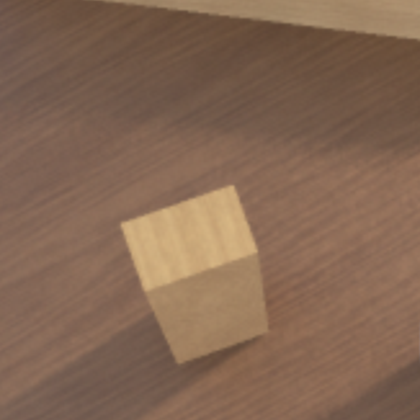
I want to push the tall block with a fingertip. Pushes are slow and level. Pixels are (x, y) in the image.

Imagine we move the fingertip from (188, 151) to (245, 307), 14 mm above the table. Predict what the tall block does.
It slides, and turns clockwise by about 45° (seen from above).
